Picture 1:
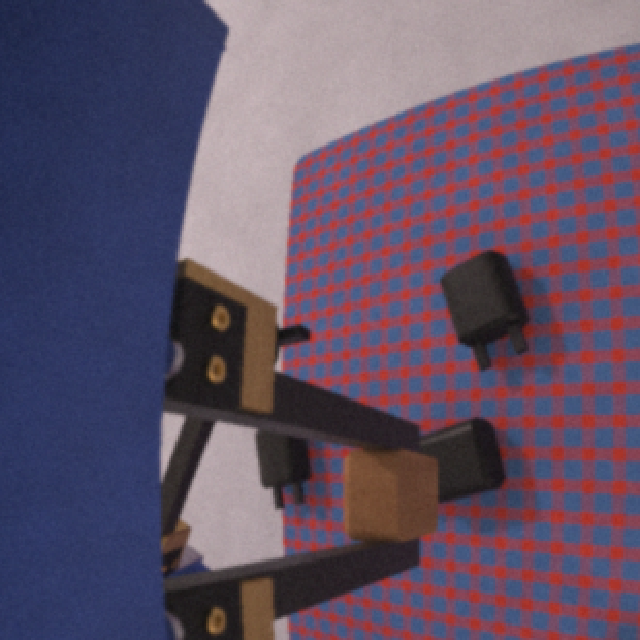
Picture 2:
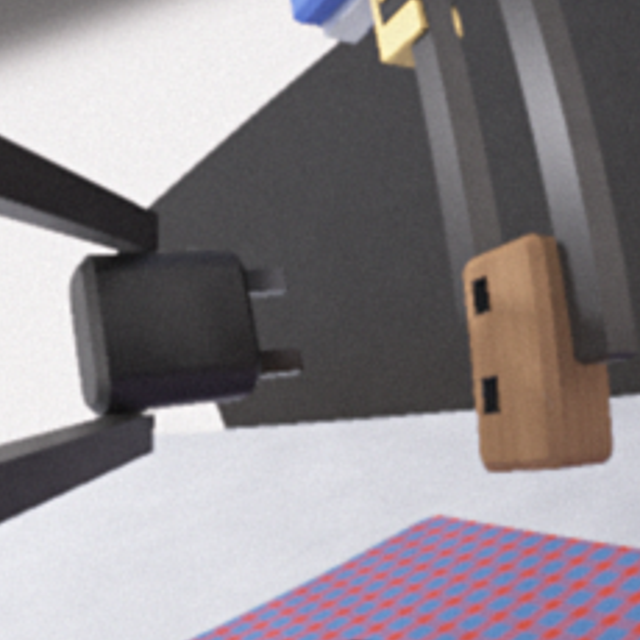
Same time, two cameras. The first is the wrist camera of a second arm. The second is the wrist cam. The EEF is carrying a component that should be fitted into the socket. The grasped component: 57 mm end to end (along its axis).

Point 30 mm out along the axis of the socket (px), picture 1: (286, 479)
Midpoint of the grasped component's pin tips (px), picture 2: (291, 320)

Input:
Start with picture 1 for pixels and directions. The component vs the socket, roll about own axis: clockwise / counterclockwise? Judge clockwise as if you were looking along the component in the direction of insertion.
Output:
Counterclockwise
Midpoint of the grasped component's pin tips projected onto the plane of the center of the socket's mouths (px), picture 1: (351, 313)

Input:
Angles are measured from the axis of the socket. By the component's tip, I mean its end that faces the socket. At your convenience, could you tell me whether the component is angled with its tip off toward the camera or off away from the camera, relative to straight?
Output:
Toward

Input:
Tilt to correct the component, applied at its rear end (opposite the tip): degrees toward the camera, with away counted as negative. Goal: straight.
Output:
5°
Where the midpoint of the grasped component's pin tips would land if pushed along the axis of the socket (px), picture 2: (364, 322)

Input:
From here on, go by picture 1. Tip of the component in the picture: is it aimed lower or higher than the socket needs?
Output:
higher

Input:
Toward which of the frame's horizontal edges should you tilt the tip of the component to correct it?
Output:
Toward the bottom edge
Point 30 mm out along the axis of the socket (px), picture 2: (369, 342)

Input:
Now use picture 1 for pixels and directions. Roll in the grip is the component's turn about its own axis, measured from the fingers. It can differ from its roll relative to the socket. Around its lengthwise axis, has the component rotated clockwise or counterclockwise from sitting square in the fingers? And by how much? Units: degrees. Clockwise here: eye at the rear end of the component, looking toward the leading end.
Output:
15° counterclockwise
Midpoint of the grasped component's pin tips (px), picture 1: (288, 321)
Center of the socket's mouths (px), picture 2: (485, 345)

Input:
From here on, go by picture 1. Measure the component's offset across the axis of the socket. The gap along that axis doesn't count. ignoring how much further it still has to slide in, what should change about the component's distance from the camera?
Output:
make it farther

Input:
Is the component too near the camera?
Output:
Yes
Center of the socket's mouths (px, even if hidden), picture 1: (365, 478)
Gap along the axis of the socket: 0.0226 m

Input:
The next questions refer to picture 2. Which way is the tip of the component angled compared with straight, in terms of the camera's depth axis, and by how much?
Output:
Away from the camera, 4°

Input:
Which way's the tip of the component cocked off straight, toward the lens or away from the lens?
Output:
Away
